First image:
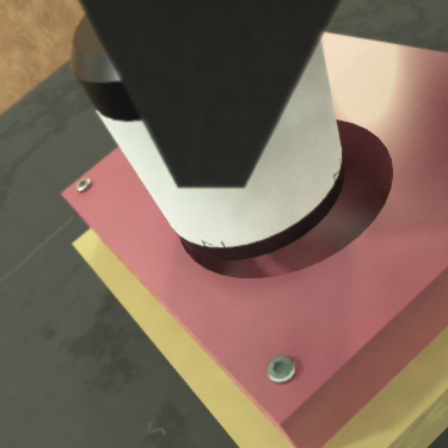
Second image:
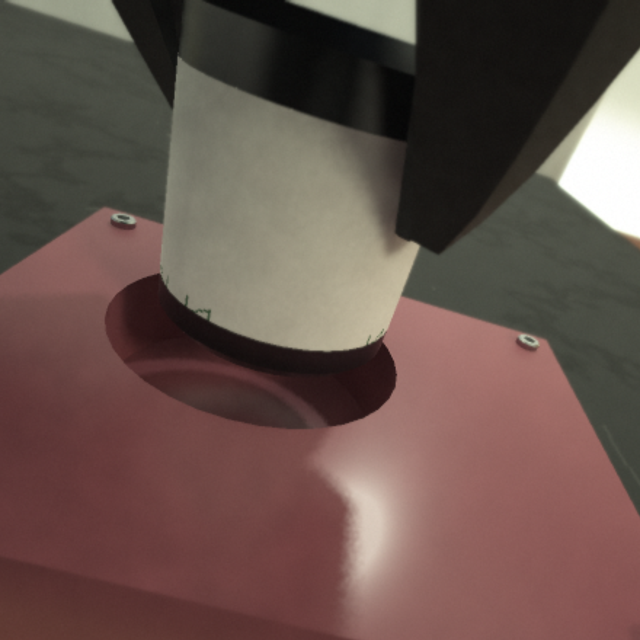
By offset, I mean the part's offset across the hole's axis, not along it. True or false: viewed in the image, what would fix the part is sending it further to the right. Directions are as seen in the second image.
False
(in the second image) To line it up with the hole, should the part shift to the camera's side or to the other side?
the camera's side
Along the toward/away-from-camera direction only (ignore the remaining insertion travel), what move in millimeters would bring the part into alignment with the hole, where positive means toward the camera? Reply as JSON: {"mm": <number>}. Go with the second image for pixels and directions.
{"mm": 4}
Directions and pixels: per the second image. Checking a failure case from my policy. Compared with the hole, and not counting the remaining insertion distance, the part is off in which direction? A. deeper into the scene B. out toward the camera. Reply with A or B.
A
